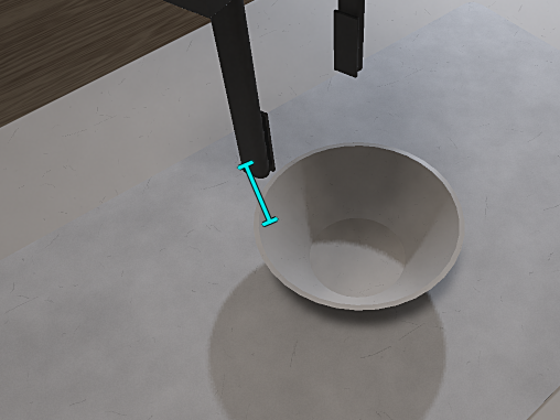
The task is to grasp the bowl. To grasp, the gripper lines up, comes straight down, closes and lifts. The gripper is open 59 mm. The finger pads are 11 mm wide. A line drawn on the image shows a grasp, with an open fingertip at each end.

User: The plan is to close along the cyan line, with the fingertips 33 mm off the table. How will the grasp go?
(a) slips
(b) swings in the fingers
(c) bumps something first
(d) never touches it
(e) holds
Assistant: c
